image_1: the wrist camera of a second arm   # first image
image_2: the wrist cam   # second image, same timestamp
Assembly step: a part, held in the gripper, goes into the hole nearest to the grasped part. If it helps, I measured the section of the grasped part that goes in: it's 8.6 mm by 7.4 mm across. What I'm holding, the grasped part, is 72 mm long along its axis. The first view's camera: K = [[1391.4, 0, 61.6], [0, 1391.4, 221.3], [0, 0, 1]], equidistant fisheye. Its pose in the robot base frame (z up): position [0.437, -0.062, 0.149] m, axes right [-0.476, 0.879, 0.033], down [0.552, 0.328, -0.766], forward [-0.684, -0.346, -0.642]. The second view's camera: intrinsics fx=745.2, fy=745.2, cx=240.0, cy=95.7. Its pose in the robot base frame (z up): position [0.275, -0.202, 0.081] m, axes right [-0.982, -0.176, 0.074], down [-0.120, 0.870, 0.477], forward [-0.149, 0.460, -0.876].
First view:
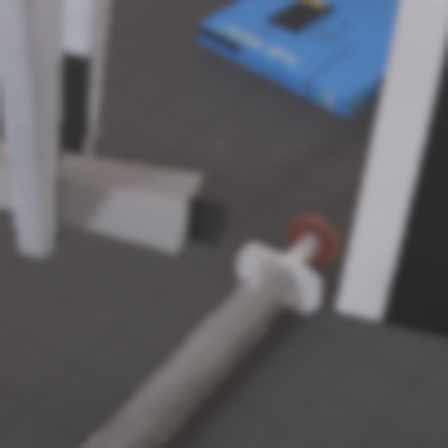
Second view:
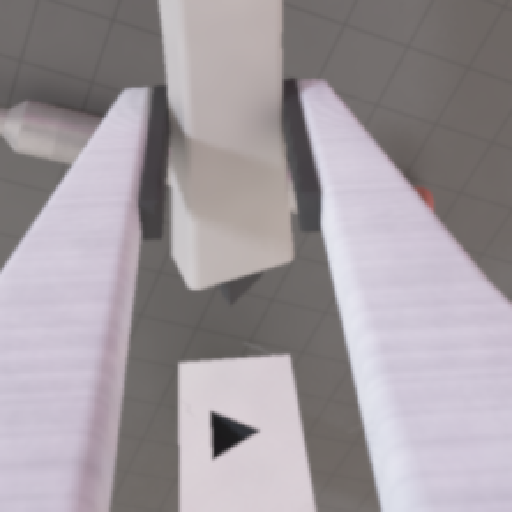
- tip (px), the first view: (224, 221)
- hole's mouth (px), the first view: (357, 216)
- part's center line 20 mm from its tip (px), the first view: (115, 198)
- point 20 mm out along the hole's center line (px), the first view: (243, 191)
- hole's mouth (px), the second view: (227, 433)
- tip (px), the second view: (234, 285)
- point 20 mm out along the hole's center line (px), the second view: (223, 344)
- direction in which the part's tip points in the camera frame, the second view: [0.03, 0.88, 0.48]
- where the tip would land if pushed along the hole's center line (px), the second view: (237, 385)
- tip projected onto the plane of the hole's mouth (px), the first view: (350, 248)

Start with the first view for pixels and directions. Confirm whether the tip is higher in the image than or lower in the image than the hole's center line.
lower

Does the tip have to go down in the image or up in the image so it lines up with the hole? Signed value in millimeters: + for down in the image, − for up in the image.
-6

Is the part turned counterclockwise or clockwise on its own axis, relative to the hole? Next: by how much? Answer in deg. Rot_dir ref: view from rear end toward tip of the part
18.0° counterclockwise

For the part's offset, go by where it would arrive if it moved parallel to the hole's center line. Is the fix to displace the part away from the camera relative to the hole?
No

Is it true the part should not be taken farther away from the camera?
Yes

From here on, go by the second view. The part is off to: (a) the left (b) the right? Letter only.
b

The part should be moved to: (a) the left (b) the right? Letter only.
a

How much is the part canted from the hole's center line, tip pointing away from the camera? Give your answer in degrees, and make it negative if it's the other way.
0.0
